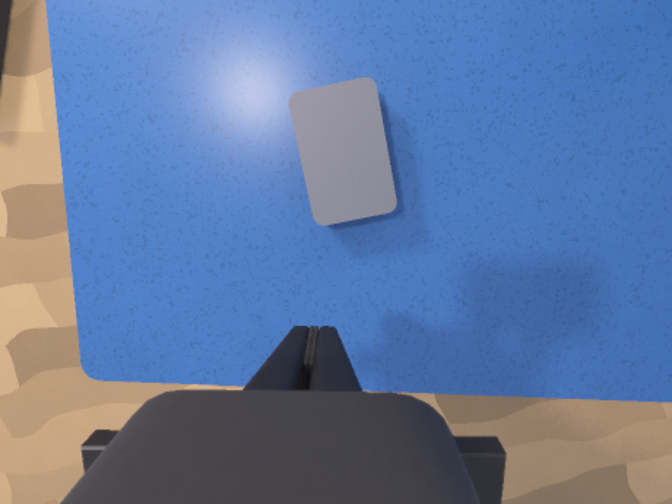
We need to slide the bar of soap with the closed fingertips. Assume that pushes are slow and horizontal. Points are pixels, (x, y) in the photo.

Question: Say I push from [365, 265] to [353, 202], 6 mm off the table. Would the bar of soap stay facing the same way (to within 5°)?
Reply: Yes.
